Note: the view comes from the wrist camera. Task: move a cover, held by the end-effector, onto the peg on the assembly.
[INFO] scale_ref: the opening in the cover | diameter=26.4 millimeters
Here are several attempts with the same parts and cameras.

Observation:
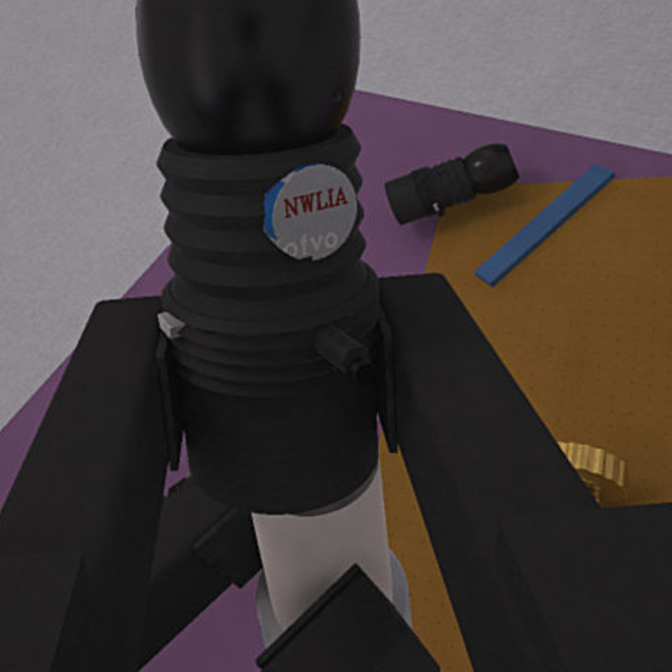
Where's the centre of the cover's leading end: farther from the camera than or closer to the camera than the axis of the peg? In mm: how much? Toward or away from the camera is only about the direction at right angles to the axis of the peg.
closer, 4 mm
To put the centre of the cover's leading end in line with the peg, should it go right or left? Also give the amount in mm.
right, 4 mm
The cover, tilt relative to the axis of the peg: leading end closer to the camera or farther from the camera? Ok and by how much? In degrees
closer, 13.4 degrees
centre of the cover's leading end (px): (283, 450)
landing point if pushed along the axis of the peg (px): (288, 480)

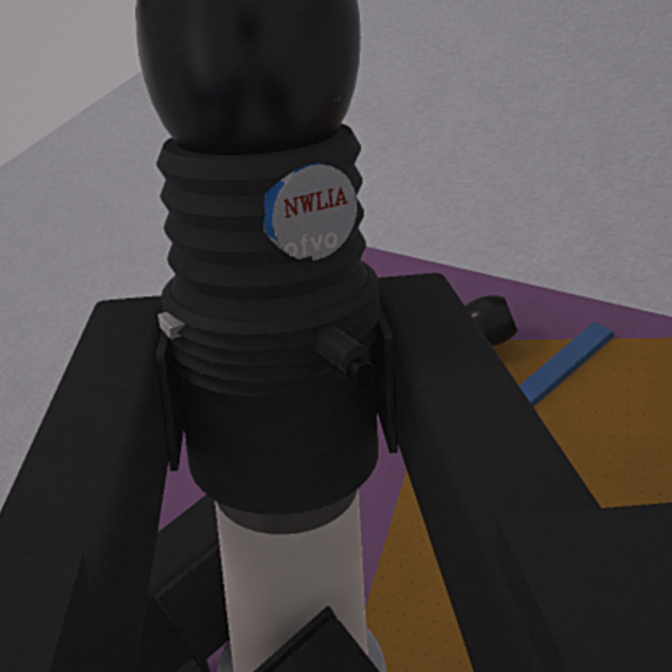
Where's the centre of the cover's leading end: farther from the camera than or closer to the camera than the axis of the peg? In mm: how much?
0 mm
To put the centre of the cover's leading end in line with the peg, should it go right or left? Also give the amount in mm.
0 mm
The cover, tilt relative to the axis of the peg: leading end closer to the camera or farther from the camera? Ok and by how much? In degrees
0.0 degrees
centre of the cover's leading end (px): (283, 450)
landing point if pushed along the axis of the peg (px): (285, 483)

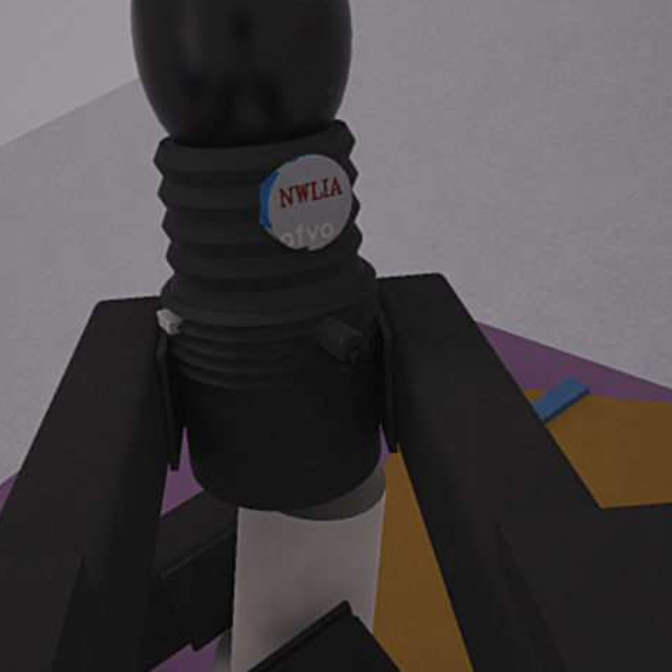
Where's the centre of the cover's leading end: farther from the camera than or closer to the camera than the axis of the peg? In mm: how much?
closer, 1 mm
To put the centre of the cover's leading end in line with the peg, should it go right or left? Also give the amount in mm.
right, 5 mm
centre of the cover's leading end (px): (285, 450)
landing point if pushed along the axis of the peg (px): (284, 471)

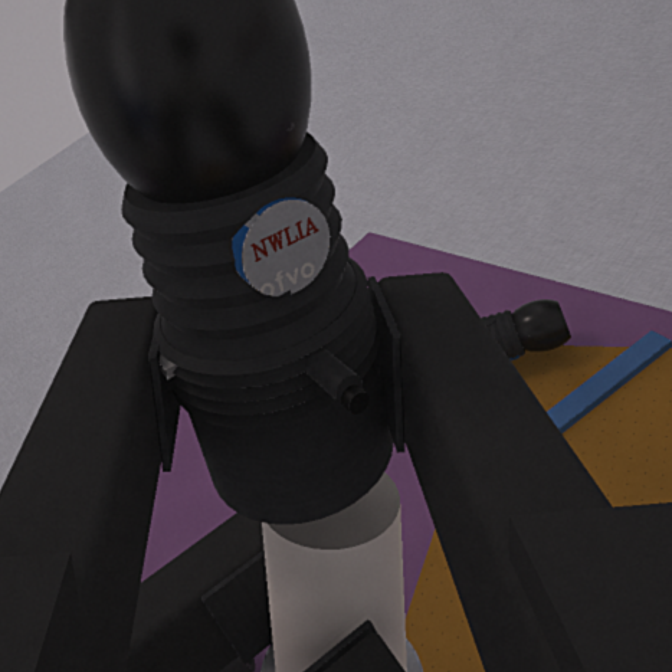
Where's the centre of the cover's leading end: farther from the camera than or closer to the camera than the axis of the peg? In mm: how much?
closer, 1 mm
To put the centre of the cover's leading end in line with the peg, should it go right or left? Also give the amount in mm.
right, 4 mm
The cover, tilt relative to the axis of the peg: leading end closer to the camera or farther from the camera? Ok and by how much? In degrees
farther, 8.0 degrees
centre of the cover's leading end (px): (301, 447)
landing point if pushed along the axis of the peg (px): (305, 501)

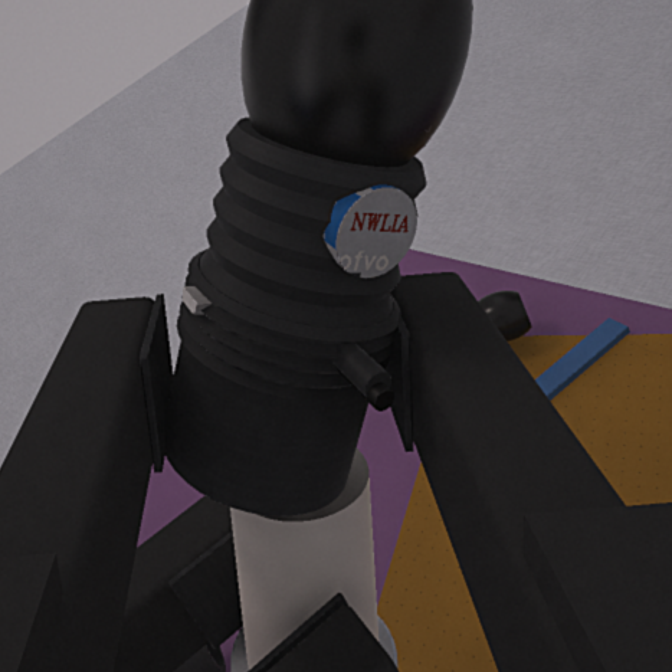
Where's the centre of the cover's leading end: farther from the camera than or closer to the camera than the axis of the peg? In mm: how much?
closer, 2 mm
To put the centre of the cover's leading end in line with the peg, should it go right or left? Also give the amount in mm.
right, 7 mm
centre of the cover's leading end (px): (255, 449)
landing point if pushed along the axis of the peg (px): (258, 483)

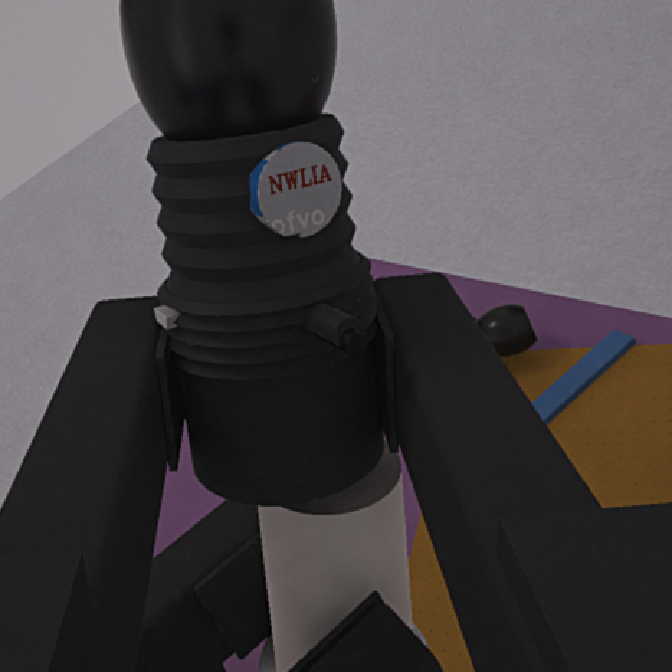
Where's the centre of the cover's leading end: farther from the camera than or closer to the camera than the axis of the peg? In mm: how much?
0 mm
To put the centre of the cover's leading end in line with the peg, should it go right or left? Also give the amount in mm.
right, 6 mm
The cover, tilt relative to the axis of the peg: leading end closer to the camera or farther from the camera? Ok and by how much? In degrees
closer, 3.2 degrees
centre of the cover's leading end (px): (288, 448)
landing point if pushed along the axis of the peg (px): (290, 468)

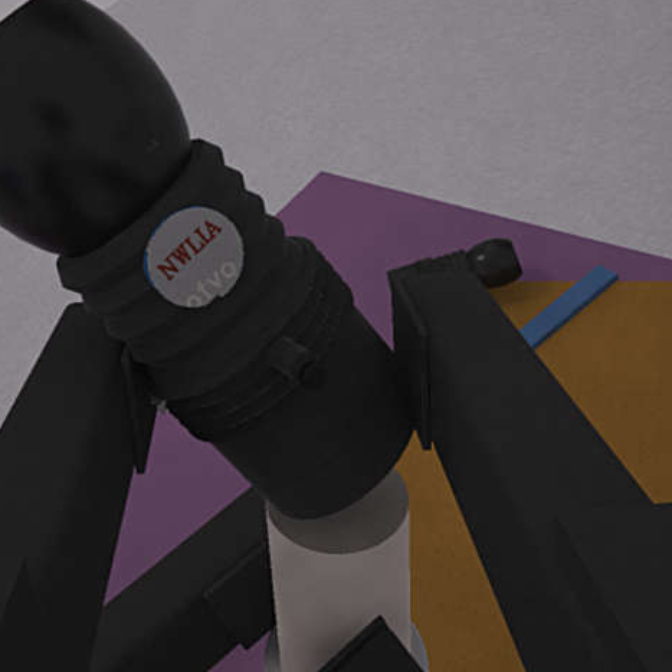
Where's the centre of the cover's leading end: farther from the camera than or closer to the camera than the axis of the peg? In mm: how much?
farther, 3 mm
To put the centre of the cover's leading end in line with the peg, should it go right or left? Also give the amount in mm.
left, 1 mm
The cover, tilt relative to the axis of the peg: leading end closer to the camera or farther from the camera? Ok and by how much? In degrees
farther, 2.8 degrees
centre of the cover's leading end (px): (339, 434)
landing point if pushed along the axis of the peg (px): (342, 484)

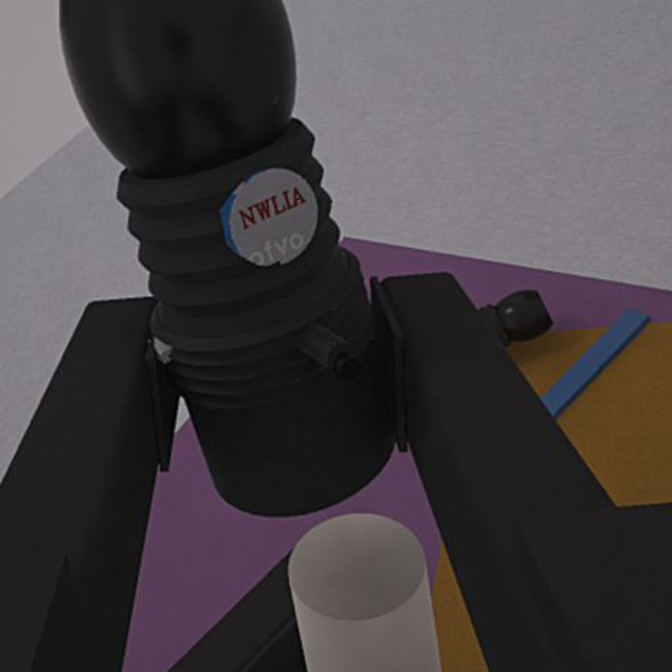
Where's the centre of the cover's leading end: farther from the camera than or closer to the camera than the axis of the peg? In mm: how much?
closer, 1 mm
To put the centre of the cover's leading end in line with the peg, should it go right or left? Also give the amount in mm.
right, 6 mm
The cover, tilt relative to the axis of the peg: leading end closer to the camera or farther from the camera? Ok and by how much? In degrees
farther, 0.7 degrees
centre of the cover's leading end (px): (302, 447)
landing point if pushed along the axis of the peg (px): (326, 571)
